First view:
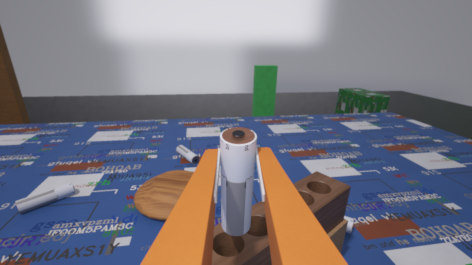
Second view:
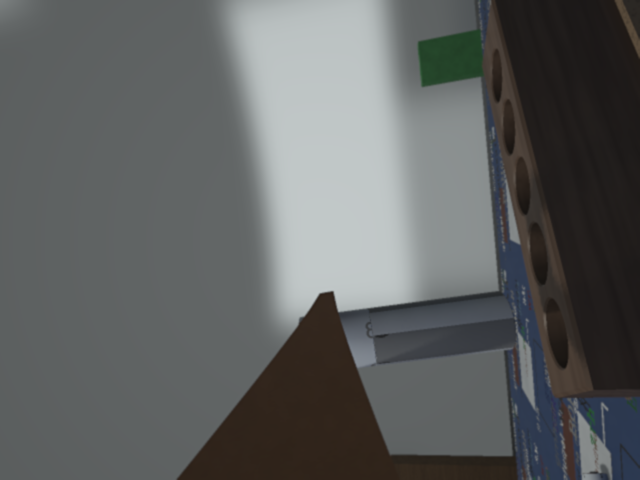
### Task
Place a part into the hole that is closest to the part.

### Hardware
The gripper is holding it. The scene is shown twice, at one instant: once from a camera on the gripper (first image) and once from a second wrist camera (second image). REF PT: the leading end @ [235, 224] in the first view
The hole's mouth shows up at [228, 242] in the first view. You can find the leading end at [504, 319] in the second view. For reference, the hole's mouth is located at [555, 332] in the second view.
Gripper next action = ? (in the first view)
Swing the part's tail end 9.3° away from the camera, pivoting on its leading end. Move the part 4.8 mm left and 1.4 mm towards the camera. Then guide it straight in.
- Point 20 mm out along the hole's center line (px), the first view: [228, 217]
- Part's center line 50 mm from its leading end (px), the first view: [237, 159]
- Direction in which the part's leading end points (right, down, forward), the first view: [-0.02, 0.86, 0.50]
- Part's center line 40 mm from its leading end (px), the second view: [378, 335]
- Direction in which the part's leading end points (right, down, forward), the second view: [0.99, -0.14, -0.07]
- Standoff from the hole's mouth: 14.0 mm
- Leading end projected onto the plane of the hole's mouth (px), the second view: [553, 316]
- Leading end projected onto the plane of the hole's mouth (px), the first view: [235, 241]

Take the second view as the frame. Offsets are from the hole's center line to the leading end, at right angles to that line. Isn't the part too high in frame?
Yes

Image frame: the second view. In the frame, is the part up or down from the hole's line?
It's up from the line in the frame.
